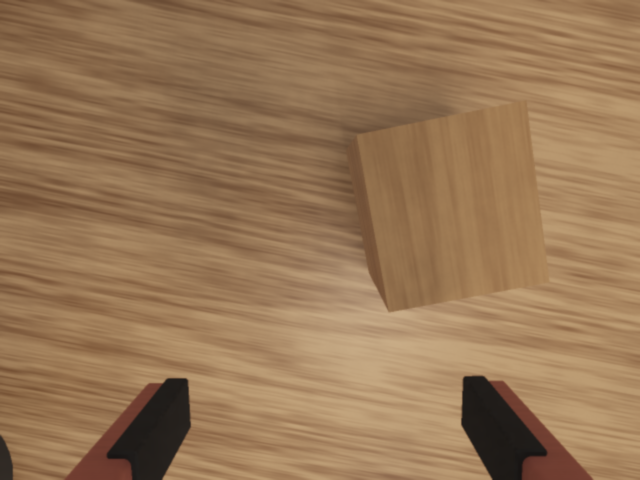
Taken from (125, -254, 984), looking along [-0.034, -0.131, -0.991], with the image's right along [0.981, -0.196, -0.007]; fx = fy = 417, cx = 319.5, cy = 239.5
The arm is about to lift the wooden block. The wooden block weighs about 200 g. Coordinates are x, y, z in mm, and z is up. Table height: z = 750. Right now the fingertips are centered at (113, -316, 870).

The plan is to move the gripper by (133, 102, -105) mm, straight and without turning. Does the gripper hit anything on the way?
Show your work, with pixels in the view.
Path of the gripper's tip: (325, 402) to (546, 55)
Height above the table: 120 mm to 15 mm
After 97 mm, a finger hits the wooden block at (363, 168).
Answer: Yes.

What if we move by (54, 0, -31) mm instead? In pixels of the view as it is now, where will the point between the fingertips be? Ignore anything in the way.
(470, 330)

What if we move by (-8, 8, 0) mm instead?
(292, 382)

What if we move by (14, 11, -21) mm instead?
(359, 330)

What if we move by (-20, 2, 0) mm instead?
(256, 408)

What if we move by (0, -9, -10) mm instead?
(330, 410)

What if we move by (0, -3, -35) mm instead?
(326, 360)

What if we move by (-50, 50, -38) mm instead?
(166, 248)

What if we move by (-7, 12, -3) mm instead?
(295, 363)
